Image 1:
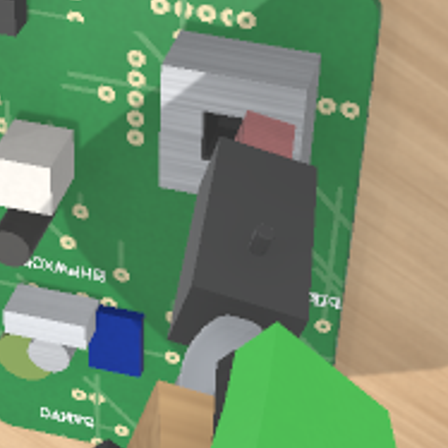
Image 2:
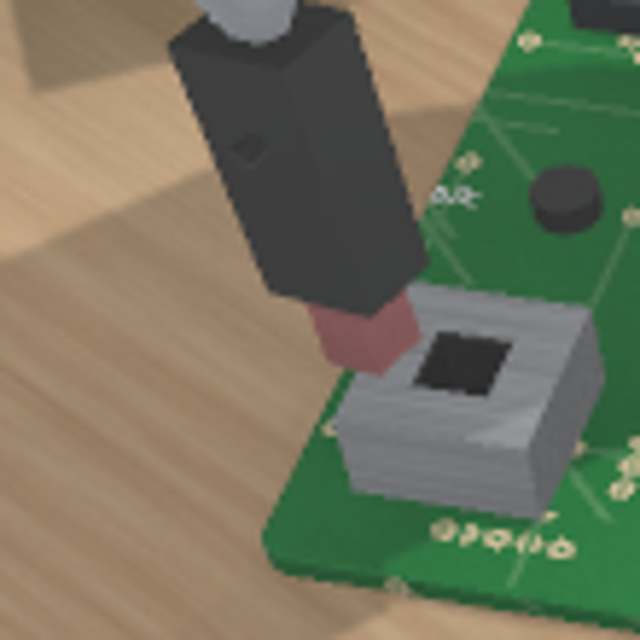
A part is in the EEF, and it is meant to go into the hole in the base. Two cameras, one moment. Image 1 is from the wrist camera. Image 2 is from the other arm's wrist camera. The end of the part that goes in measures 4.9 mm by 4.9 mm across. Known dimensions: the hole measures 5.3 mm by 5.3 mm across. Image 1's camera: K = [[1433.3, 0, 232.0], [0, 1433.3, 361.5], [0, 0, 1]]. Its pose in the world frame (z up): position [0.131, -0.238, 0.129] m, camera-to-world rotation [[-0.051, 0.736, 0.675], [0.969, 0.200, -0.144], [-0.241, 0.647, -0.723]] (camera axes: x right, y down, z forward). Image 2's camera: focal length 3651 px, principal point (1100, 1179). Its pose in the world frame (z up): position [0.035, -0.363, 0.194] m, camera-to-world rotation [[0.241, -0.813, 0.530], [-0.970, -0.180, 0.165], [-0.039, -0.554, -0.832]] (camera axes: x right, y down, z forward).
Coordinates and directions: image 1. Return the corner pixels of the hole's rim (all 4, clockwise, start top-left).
(205, 113), (256, 123), (253, 167), (203, 157)
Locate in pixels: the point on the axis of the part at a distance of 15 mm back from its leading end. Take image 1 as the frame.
(248, 242)
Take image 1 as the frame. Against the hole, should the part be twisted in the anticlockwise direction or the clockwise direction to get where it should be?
anticlockwise
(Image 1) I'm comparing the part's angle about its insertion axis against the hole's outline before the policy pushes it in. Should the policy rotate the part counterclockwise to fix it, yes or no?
Yes.
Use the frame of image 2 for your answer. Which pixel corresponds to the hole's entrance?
(462, 363)
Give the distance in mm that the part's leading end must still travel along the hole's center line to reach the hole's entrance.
4 mm
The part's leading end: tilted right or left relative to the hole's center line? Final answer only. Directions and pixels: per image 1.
left
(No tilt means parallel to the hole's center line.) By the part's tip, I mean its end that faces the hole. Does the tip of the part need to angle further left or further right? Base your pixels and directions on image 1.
Further right
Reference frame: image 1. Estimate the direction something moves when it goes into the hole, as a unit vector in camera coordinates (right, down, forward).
[0.24, -0.65, 0.72]
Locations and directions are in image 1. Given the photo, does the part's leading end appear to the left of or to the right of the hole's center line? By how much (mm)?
right, 3 mm
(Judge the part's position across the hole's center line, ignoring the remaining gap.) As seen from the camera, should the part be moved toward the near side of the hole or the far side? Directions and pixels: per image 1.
far
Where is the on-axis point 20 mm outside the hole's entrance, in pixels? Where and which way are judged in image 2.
(408, 144)
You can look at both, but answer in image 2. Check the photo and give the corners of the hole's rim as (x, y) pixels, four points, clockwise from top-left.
(440, 332), (509, 343), (485, 394), (416, 383)
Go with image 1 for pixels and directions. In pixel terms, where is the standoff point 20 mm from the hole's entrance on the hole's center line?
(176, 258)
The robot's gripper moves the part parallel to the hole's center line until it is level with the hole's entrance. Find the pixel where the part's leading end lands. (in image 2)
(387, 396)
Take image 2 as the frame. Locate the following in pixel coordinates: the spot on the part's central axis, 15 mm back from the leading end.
(309, 168)
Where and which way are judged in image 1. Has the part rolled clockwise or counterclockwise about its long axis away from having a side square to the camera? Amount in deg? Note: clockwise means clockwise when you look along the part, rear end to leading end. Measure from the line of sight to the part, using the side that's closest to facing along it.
clockwise, 13.0°
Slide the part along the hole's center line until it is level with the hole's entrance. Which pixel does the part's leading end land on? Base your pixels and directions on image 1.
(273, 111)
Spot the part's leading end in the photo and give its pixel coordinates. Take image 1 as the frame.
(263, 135)
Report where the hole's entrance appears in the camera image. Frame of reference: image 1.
(229, 140)
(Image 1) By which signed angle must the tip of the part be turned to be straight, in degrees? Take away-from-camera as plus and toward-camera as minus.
+3.8°
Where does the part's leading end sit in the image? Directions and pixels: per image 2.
(375, 351)
